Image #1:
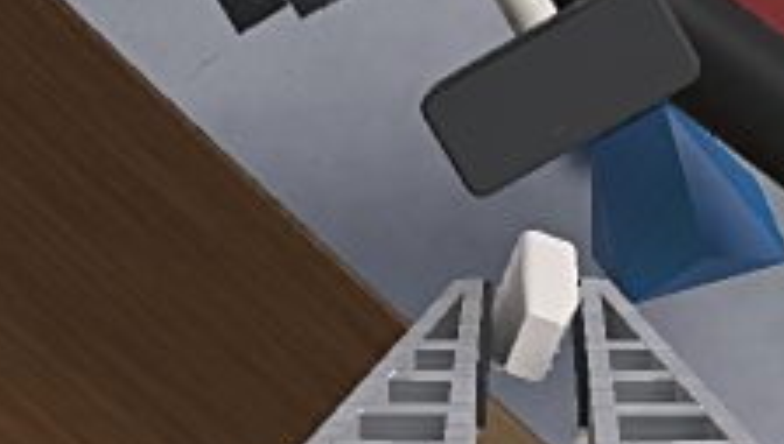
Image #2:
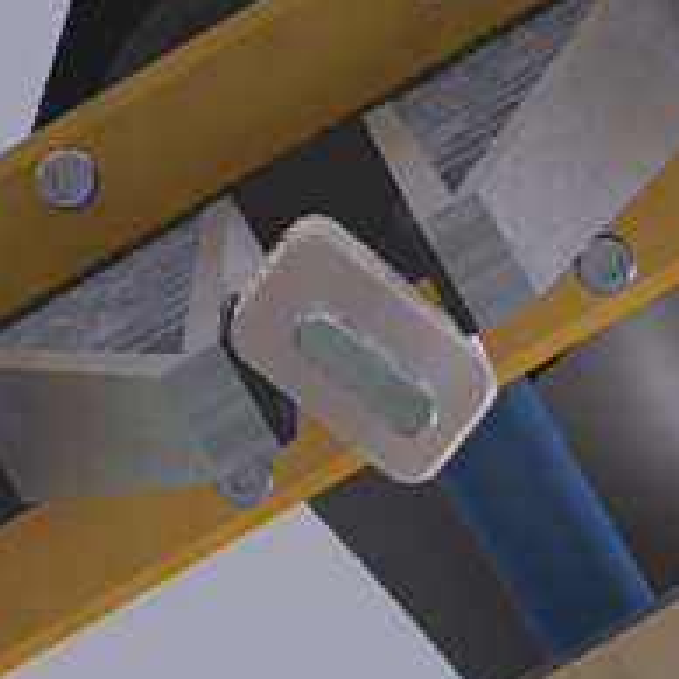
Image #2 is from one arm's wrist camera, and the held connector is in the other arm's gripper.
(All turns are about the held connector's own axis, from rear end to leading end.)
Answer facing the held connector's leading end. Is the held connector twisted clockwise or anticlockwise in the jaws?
Anticlockwise
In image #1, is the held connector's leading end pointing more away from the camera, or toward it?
Away
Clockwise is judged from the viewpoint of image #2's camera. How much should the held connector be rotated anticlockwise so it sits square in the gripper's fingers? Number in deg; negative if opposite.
-21
